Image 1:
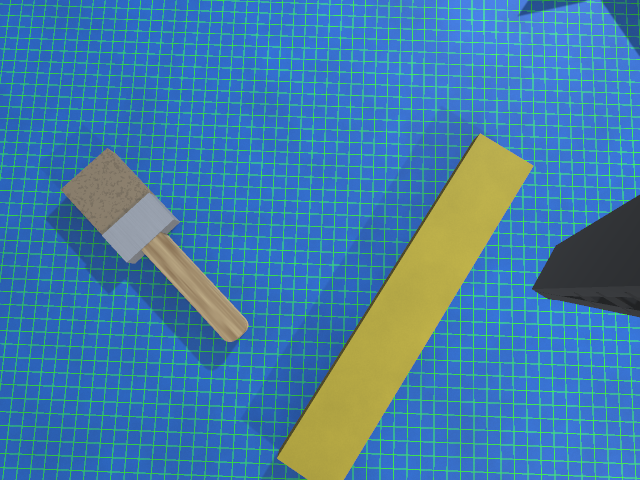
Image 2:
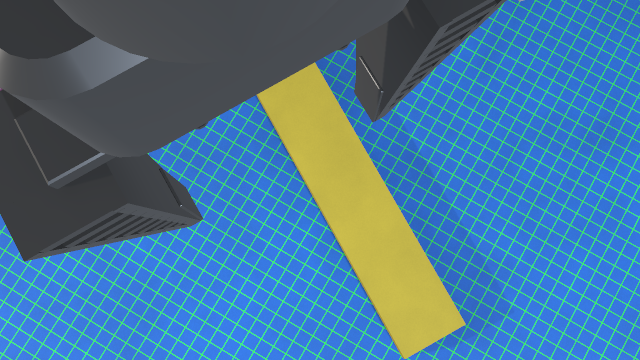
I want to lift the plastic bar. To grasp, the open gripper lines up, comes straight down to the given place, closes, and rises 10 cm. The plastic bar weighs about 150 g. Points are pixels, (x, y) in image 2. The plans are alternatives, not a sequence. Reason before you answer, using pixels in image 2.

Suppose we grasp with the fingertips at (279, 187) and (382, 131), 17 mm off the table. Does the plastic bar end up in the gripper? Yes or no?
Way in: clear.
Between the pads: nothing. They close 3 mm short of it.
Answer: No

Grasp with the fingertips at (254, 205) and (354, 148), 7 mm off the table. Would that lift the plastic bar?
Way in: a finger hits the plastic bar at (350, 136).
Answer: No
